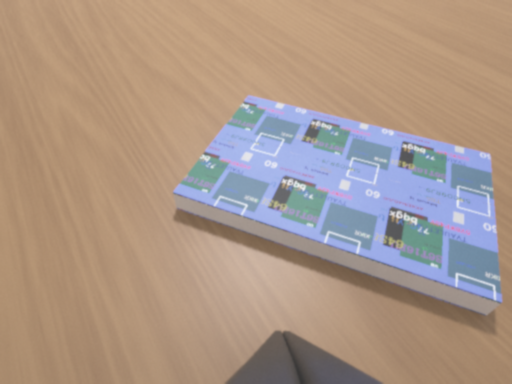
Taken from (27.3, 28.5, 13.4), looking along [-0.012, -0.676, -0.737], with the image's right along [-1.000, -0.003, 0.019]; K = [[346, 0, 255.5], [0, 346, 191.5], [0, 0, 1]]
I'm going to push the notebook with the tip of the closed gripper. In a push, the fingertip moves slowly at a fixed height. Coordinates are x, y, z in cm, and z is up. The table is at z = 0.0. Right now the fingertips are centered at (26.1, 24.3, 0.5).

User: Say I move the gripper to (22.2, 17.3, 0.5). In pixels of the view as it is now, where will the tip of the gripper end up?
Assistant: (353, 202)

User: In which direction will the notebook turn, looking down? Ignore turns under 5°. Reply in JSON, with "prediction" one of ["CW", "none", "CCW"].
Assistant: {"prediction": "CCW"}
